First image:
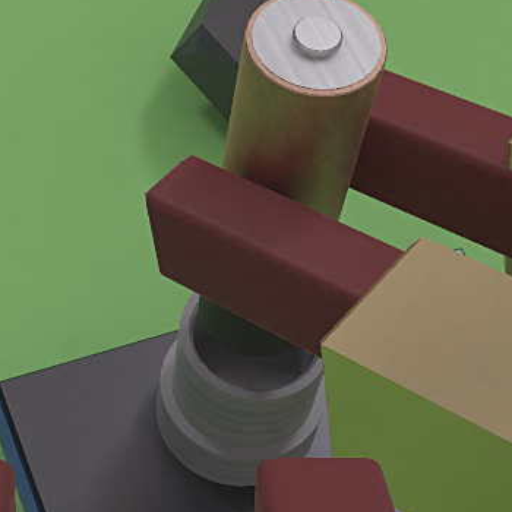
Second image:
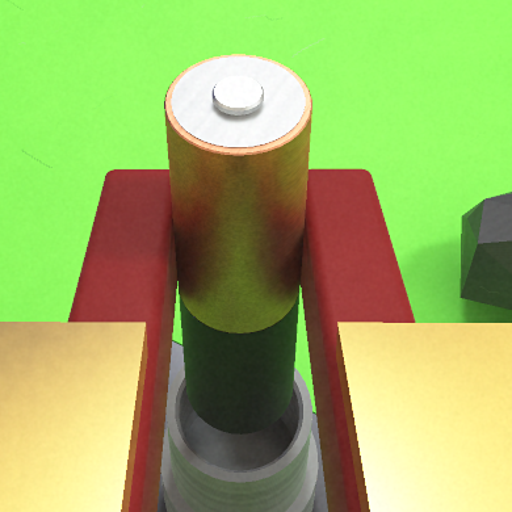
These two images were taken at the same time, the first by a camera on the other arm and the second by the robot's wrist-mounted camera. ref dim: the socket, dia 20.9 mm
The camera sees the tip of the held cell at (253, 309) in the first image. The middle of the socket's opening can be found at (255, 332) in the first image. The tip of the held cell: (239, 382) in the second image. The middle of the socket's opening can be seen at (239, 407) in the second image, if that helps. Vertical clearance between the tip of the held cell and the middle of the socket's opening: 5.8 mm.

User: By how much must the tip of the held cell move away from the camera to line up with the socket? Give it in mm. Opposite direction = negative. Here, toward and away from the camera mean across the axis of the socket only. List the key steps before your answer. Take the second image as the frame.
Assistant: The second image: tip at (239, 382), socket at (239, 407)
The first image: tip at (253, 309), socket at (255, 332)
Let g be the gap along the axis, d the offset away from the second image's camera, and s the offset to the right in the second image
s ≈ 0.0 mm
In the second image it looks 3.9 mm out along the axis: 0.48 g + 0.88 d = 3.9
In the first image it looks -1.1 mm across the axis (right is positive): -0.89 d + 0.46 s = -1.1
Solving: g = 5.9 mm, d = 1.2 mm
Answer: -1.2
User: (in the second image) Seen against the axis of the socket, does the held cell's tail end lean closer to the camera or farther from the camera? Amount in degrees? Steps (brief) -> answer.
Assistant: Tip at (239, 382)
50 mm back along its center line: (238, 182)
If it were straight, that would be at (240, 180)
The difference has a component of 1.4 px closer to the camera
At about 5.58 px/mm, that's 1.4 / 5.58 = 0.3 mm
Its tail end leans asin(0.3 / 50) = 0° that way
Answer: 0°
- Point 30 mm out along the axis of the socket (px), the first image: (279, 228)
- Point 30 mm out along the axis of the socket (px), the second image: (239, 303)
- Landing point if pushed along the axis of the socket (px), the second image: (239, 400)
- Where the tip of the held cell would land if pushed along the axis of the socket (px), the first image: (249, 328)
